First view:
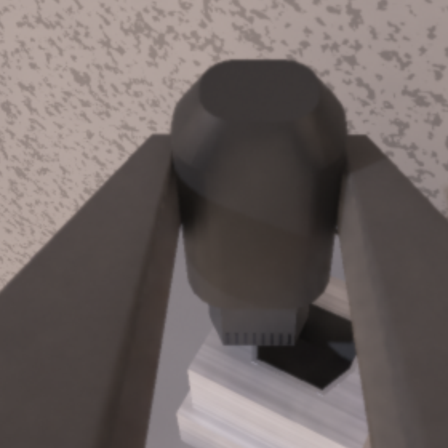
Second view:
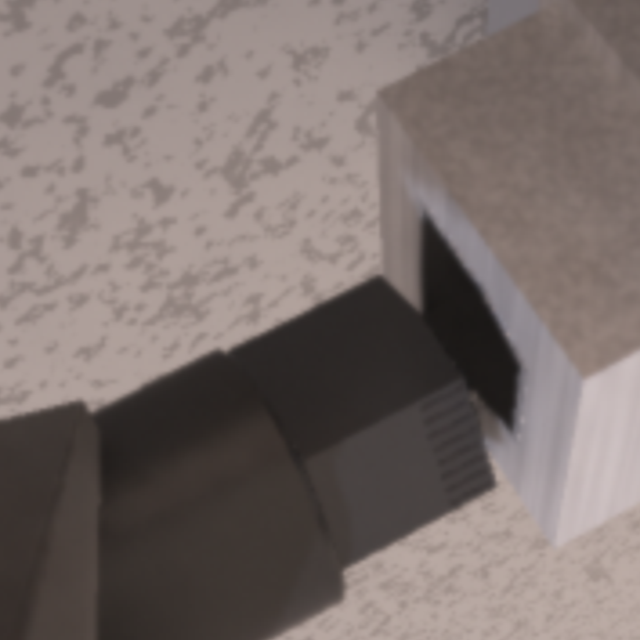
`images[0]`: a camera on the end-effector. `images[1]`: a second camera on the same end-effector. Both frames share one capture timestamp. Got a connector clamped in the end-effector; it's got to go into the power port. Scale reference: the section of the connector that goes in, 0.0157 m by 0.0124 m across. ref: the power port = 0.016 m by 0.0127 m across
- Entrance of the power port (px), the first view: (306, 340)
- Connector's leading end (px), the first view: (258, 310)
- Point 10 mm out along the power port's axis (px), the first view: (309, 308)
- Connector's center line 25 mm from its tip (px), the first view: (259, 218)
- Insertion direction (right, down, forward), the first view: [-0.01, 0.68, 0.73]
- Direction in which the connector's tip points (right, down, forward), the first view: [-0.01, 0.68, 0.73]
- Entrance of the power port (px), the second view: (468, 330)
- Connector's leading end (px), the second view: (442, 389)
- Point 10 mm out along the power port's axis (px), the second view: (346, 393)
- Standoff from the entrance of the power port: 1.8 mm
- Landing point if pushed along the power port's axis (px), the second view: (463, 379)
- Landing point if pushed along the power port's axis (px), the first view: (258, 315)
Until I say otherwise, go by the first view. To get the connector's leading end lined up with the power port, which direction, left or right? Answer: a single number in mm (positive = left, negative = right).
-7.8
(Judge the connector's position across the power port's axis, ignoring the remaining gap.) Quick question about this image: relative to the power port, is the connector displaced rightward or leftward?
It's displaced leftward.
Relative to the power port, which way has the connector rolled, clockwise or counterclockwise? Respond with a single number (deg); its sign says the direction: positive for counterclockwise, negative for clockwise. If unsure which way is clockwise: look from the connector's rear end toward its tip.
27
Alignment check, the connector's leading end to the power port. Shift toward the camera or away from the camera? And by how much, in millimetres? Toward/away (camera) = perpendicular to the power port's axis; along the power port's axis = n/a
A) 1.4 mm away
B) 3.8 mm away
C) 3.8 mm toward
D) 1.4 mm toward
C
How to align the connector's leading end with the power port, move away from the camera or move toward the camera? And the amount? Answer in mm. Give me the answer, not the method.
3.8 mm toward
